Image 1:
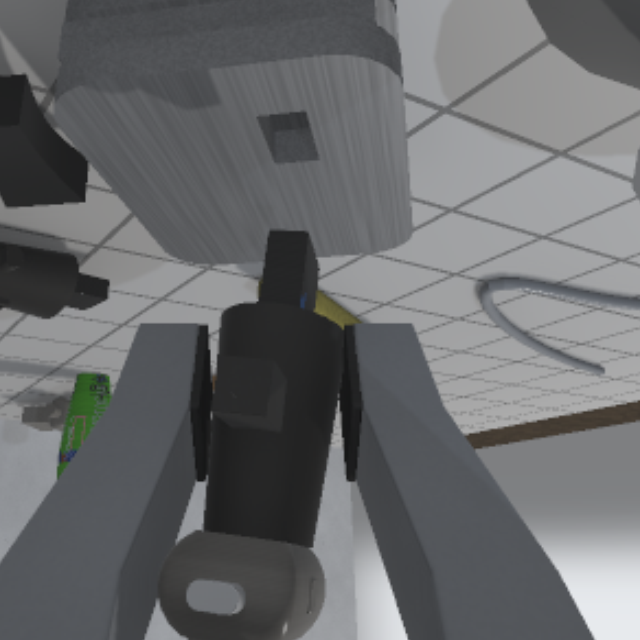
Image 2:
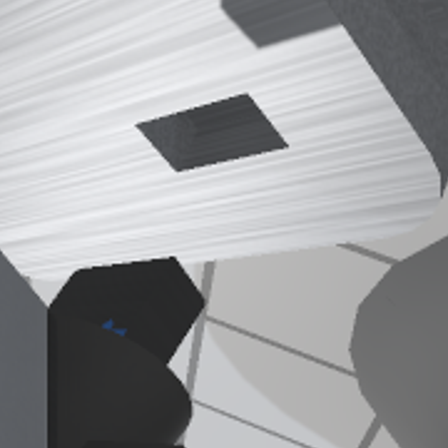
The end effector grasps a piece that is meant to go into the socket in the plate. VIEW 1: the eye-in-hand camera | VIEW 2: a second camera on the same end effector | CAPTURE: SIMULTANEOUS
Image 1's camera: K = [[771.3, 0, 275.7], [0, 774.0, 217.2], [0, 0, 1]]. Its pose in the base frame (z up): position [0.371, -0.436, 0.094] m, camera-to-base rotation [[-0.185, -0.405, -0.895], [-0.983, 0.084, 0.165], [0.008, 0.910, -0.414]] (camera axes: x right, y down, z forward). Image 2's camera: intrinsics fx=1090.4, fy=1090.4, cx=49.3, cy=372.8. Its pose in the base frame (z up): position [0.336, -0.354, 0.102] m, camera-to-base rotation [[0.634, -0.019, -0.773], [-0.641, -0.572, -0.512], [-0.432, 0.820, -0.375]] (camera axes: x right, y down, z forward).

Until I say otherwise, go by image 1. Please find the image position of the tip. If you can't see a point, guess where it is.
(295, 247)

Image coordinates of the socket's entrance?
(289, 139)

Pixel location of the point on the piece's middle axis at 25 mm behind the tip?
(277, 392)

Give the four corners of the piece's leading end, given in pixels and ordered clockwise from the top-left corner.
(270, 229), (308, 231), (318, 264), (284, 262)

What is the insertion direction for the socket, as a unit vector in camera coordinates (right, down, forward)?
[-0.01, -0.91, 0.41]

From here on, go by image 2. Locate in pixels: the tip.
(140, 283)

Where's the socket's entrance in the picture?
(209, 135)

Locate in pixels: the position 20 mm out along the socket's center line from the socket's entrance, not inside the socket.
(141, 267)

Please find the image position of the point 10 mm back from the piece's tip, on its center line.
(96, 348)

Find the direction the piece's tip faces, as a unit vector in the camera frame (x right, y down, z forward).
[0.51, -0.73, 0.45]

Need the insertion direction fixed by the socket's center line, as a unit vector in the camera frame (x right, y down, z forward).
[0.43, -0.82, 0.38]

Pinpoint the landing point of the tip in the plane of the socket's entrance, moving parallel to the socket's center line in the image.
(213, 139)

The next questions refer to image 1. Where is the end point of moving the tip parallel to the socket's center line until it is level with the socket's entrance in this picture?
(293, 138)

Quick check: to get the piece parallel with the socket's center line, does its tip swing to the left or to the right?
Left

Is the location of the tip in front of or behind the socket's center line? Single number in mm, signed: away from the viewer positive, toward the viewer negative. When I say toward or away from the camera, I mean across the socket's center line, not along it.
-0.1

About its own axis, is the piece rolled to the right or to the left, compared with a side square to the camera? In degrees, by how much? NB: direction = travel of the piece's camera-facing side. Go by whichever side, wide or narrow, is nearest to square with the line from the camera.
10.8° left

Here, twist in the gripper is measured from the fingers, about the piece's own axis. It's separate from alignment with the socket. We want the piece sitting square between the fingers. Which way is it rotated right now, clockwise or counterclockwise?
Right now it's rotated counterclockwise, by 9.5°.

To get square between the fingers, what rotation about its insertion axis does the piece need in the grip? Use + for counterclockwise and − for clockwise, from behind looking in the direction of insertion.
-9.5°

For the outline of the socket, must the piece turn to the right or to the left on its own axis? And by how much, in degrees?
1.2° left

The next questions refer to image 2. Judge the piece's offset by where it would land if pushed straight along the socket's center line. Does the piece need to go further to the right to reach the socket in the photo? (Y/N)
N

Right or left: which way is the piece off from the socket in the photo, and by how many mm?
Right, 0.6 mm
